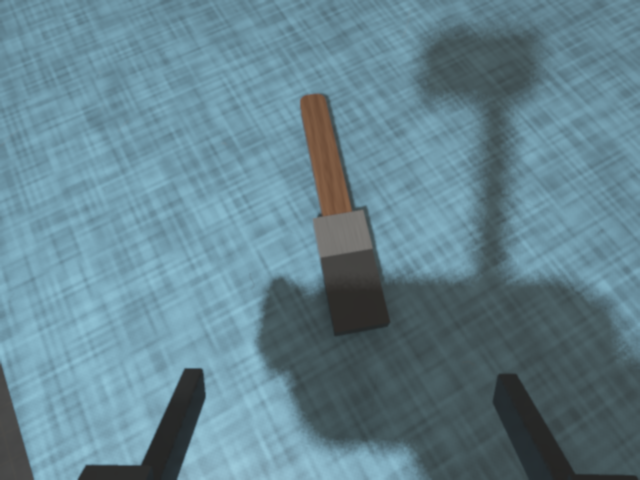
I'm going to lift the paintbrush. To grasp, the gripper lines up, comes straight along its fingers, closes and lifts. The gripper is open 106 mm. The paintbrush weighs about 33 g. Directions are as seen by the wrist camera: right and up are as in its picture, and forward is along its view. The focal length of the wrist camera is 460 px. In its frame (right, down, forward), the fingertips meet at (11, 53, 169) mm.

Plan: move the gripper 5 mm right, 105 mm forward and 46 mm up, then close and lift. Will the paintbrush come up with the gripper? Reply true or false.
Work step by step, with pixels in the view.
Open fingertips: (257, 249) and (435, 252)
Their height above the table: 12 mm
Way in: clear.
The fingers overlap it by 6 mm from their tips.
Width at the pads: 32 mm
Once gripped, the pads press on it about 15° from head-on.
Weight: about 33 g
Center of mass: (336, 215)
The pads can hold that.
Answer: true

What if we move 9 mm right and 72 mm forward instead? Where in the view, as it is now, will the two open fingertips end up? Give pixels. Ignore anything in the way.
(257, 339) and (460, 342)

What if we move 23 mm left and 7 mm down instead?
(144, 401) and (432, 406)
